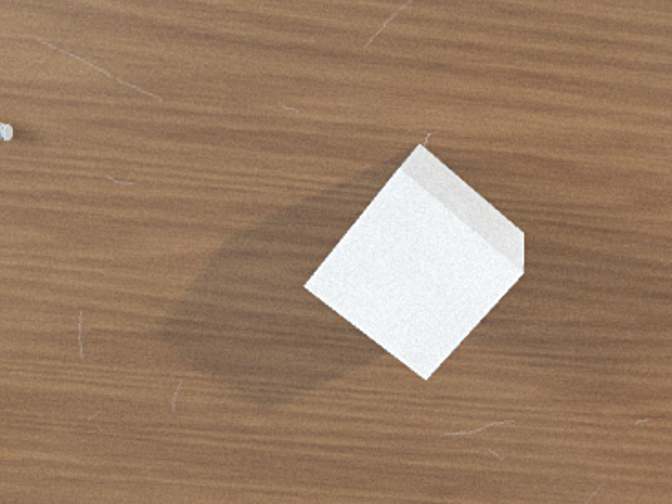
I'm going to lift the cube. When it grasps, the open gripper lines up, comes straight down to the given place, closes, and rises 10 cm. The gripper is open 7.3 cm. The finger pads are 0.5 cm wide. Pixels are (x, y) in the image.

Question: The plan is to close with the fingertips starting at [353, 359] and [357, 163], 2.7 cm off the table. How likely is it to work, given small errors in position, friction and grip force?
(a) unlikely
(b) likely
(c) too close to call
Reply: a
